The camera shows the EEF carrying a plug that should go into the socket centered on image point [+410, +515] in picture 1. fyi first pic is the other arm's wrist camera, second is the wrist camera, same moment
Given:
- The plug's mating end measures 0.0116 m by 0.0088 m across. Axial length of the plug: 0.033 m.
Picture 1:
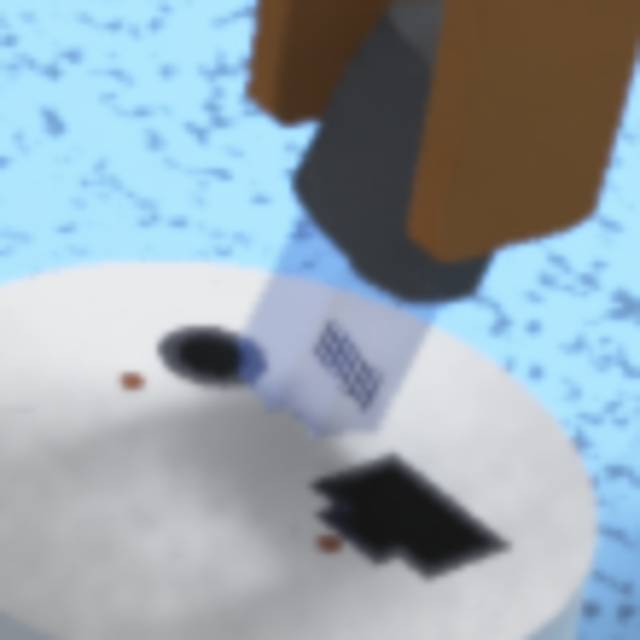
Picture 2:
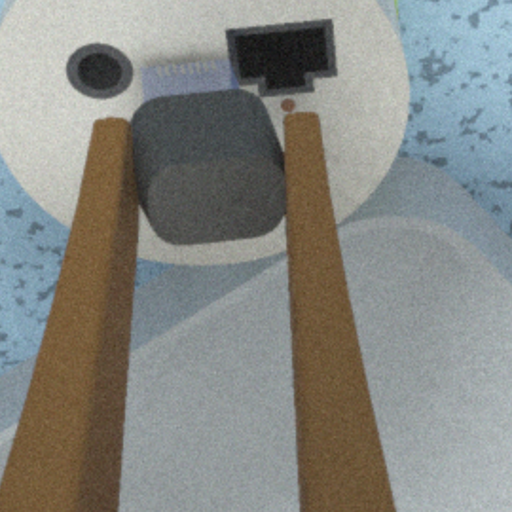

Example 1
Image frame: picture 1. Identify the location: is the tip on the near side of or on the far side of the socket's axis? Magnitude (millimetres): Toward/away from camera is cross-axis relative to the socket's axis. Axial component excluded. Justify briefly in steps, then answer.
Picture 1: tip at [305, 389], socket at [410, 515]
Picture 2: tip at [186, 85], socket at [282, 53]
Let g be the gap along the axis, d the offset away from picture 1's camera, and s the offset to the right in picture 1
s ≈ -10.0 mm
In picture 1 it looks 8.0 mm out along the axis: 0.83 g + 0.56 d + 0.01 s = 8.0
In picture 2 it looks 3.5 mm out along the axis: 0.55 g - 0.59 d - 0.6 s = 3.5
Solving: g = 4.2 mm, d = 8.2 mm
Answer: Far side, 8.2 mm
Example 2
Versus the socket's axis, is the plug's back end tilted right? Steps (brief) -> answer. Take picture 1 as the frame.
Tip at [305, 389]
20 mm back along its center line: [406, 189]
If it were straight, that would be at [346, 174]
The difference has a component of 61.7 px right
At about 12.99 px/mm, that's 61.7 / 12.99 = 4.7 mm
Its back end leans asin(4.7 / 20) = 14° that way, so its tip points left
Answer: Yes
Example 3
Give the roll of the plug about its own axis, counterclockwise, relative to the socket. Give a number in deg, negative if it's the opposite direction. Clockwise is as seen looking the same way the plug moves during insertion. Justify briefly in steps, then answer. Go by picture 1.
Across its tip, its midline runs from [266, 342] to [345, 437]
Matched to the socket, that would run from [262, 343] to [349, 436]
So it's rolled about 5° clockwise
Answer: -5
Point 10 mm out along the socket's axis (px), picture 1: [432, 409]
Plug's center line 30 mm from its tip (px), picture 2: [214, 190]
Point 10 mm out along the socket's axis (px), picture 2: [284, 96]
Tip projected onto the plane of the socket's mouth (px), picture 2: [187, 67]
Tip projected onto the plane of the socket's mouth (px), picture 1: [296, 433]
